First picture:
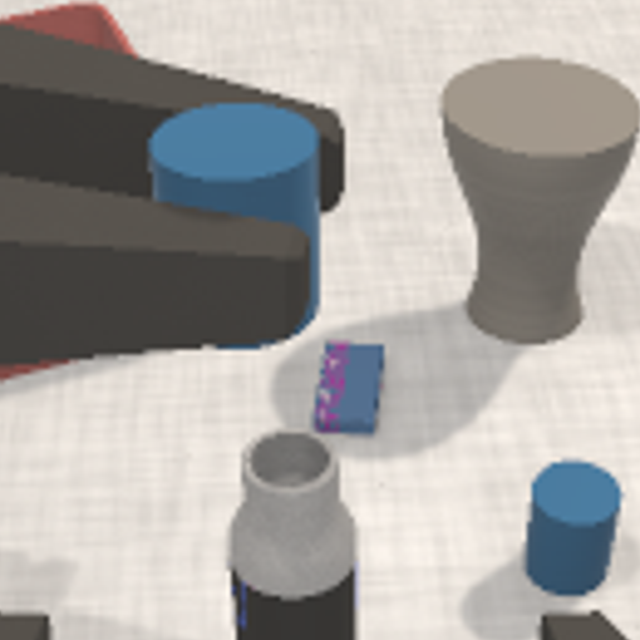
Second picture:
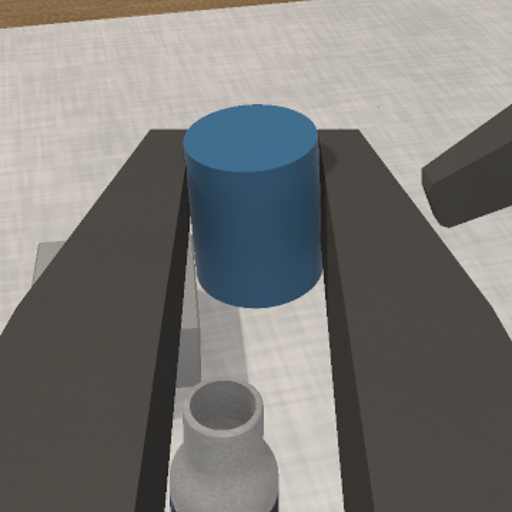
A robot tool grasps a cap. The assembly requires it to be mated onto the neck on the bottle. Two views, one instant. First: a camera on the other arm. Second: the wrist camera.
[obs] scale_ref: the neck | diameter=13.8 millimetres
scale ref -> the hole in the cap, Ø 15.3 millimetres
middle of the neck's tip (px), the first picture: [289, 459]
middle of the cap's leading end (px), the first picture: [240, 306]
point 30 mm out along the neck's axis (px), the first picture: [282, 287]
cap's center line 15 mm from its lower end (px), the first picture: [236, 201]
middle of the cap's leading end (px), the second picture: [259, 268]
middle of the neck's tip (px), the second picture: [222, 404]
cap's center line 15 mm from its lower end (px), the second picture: [253, 184]
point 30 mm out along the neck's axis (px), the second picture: [220, 258]
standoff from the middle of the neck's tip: 3.12 cm
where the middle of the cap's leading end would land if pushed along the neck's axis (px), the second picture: [259, 422]
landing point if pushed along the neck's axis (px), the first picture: [252, 485]
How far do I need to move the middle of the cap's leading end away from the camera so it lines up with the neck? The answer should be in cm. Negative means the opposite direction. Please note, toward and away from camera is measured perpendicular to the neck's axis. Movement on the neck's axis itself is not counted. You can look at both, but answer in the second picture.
0.42
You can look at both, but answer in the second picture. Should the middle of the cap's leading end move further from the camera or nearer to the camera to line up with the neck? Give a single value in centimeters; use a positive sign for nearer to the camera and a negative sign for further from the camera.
-0.42
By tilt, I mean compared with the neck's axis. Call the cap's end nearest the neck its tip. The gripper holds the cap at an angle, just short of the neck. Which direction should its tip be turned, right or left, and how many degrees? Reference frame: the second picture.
Left, 3 degrees
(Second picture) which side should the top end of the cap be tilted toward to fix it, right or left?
right
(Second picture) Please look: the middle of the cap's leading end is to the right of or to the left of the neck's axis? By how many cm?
0.61 cm right
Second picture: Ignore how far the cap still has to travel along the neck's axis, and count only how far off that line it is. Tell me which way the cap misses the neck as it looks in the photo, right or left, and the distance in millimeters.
Right, 6.1 millimeters
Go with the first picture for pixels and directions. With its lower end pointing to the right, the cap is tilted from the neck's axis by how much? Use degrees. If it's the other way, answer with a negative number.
-1
